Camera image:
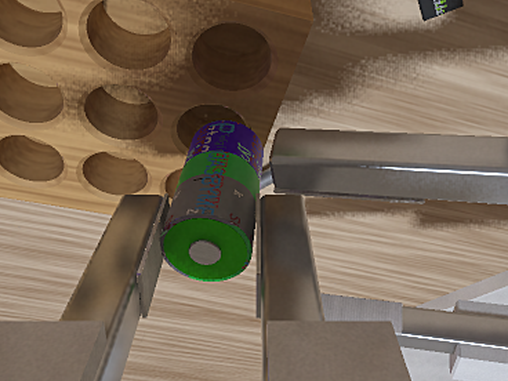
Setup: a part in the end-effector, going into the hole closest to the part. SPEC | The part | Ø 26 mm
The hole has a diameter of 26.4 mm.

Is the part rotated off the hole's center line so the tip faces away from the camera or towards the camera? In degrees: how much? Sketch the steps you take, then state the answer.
Tip at (227, 151)
50 mm back along its center line: (205, 250)
If it were straight, that would be at (220, 272)
The difference has a component of 18.2 px towards the camera
At about 1.96 px/mm, that's 18.2 / 1.96 = 9.3 mm
Its tail end leans asin(9.3 / 50) = 11° that way, so its tip points away from the camera
So: Away, 11°
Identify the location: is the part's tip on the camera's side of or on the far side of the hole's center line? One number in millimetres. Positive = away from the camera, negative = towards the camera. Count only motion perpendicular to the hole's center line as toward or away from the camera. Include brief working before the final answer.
Tip at (227, 151), hole at (211, 135)
Gap along the axis ≈ 11.2 mm
Pushed straight in, it lands at (228, 130)
Its miss has a component of 6.0 px towards the camera
Scale that way ≈ 1.99 px/mm
Offset = 6.0 / 1.99 = 3.0 mm
So: -3.0
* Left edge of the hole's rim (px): (176, 132)
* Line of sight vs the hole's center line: 43°
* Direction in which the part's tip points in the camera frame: [0.07, -0.59, 0.81]
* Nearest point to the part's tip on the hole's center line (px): (209, 156)
